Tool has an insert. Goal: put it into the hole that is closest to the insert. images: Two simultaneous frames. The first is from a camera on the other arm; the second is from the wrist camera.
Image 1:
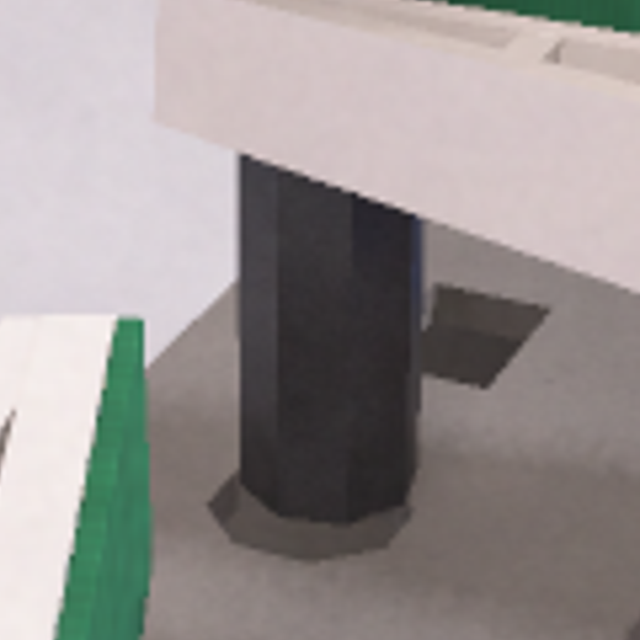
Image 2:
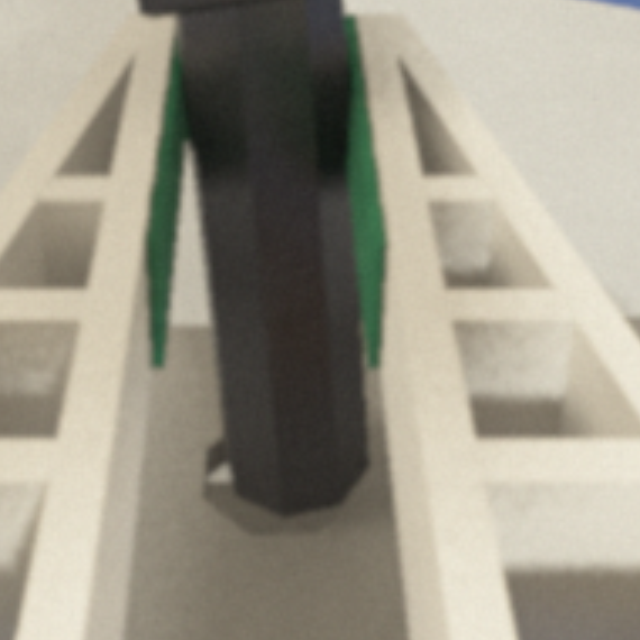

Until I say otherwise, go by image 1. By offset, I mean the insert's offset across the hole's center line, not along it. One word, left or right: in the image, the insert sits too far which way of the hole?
right
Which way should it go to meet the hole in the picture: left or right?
Left
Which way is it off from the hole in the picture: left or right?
Right
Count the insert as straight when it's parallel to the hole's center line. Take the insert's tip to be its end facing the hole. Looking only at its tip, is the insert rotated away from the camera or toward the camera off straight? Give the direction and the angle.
Away from the camera, 2°
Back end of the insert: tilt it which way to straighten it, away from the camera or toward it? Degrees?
Away from the camera, 2°
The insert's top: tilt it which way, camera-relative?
Away from the camera.
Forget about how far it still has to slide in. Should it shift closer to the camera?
Yes
